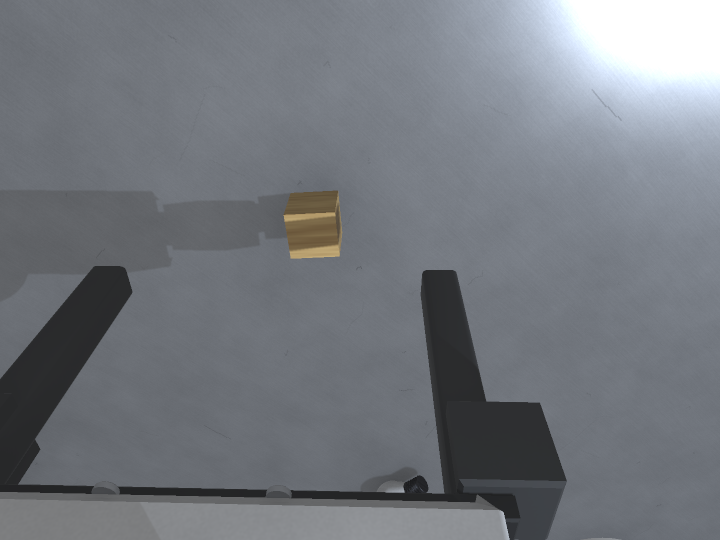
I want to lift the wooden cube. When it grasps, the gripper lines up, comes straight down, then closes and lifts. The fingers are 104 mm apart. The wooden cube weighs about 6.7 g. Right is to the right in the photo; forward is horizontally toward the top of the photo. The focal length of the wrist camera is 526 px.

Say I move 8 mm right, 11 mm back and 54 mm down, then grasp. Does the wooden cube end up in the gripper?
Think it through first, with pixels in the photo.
Open fingertips: (199, 233) and (429, 235)
Their height above the table: 17 mm
Way in: clear.
The fingers overlap it by 5 mm from their tips.
Width at the pads: 22 mm
Once gripped, the pads press on it head-on.
Weight: about 6.7 g
Center of mass: (314, 224), 2 mm horizontally from the middle of where it's gripped
The pads can hold that.
Answer: Yes
